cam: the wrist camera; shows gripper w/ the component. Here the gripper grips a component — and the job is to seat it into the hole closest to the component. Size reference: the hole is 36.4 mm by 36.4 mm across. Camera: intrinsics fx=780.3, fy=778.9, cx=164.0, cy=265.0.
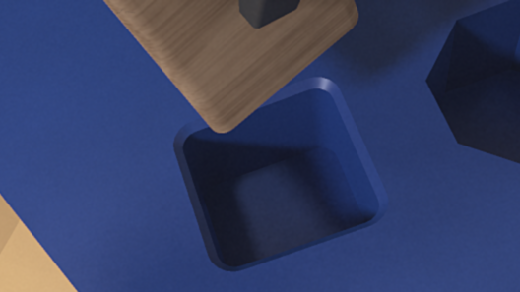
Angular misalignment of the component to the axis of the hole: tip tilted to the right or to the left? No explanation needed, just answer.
right

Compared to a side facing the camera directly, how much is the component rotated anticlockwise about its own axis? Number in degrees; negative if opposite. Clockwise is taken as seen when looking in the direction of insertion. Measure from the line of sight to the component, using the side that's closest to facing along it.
9

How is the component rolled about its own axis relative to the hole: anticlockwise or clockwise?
anticlockwise

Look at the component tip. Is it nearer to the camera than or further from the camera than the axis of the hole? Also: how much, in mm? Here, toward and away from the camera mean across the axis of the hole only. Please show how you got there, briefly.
Tip at (242, 27), hole at (275, 170)
Gap along the axis ≈ 29.6 mm
Pushed straight in, it lands at (261, 109)
Its miss has a component of 63.1 px further from the camera
Scale that way ≈ 3.8 px/mm
Offset = 63.1 / 3.8 = 16.6 mm
Answer: further, 16.6 mm

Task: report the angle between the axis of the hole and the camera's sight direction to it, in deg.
29 degrees

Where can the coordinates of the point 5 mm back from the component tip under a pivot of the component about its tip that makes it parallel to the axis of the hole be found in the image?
(238, 10)
